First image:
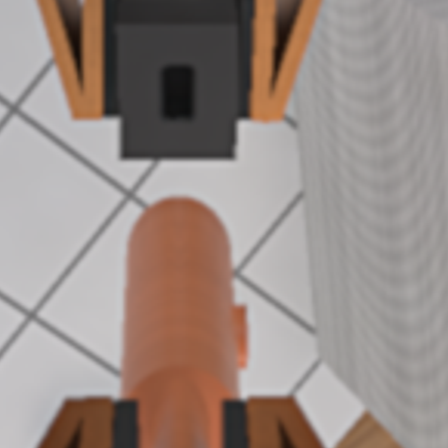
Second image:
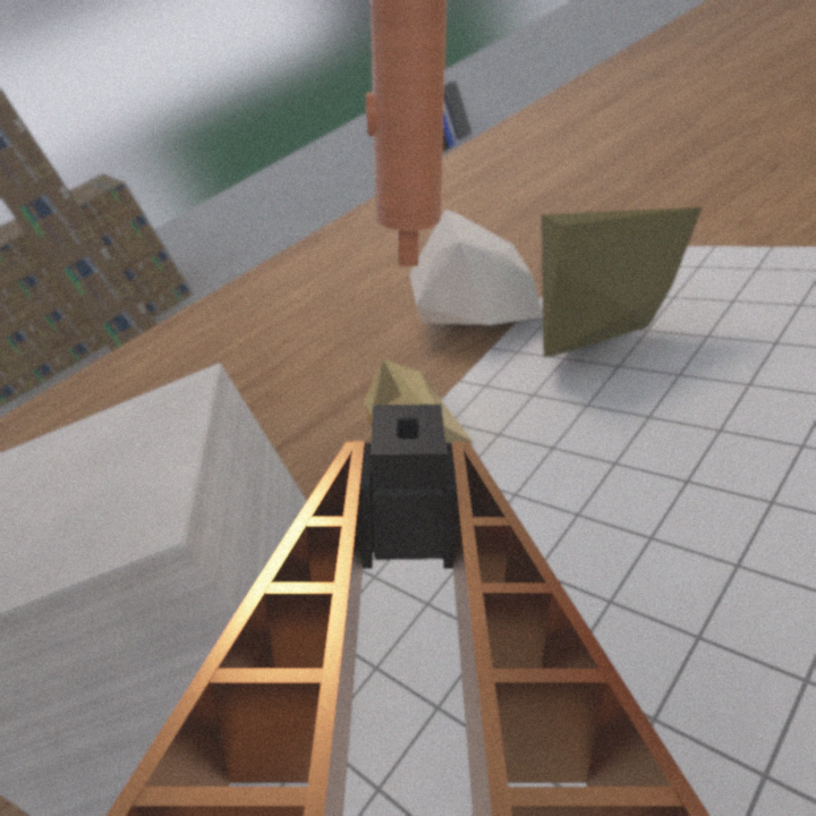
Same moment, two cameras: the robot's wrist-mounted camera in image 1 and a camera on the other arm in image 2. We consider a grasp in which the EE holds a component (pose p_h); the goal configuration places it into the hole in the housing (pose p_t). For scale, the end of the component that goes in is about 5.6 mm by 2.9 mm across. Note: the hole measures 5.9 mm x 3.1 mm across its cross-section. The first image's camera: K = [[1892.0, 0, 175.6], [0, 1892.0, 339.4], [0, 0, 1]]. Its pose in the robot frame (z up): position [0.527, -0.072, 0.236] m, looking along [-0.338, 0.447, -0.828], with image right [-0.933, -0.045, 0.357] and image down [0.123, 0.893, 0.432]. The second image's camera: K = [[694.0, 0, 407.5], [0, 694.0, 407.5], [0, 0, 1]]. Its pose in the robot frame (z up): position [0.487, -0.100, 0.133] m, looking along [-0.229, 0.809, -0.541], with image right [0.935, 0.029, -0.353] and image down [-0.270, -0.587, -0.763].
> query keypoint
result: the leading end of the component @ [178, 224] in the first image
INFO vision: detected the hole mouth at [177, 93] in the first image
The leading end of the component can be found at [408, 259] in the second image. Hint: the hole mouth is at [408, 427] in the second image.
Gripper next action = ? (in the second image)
It's lined up and straight, so slide it straight in.

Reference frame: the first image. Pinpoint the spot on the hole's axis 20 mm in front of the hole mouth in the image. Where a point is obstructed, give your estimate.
[178, 180]

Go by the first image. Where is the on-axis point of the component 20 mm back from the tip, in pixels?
[179, 341]

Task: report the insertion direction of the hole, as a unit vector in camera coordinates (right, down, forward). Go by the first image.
[0.00, -0.50, 0.86]

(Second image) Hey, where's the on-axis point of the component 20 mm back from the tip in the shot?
[408, 109]

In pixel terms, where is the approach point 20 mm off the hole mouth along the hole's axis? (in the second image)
[408, 317]

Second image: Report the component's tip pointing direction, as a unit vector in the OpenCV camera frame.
[0.00, 0.85, 0.53]

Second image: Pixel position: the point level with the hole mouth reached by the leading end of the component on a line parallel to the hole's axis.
[408, 427]

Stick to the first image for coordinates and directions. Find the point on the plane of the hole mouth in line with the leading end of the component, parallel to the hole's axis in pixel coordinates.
[177, 93]
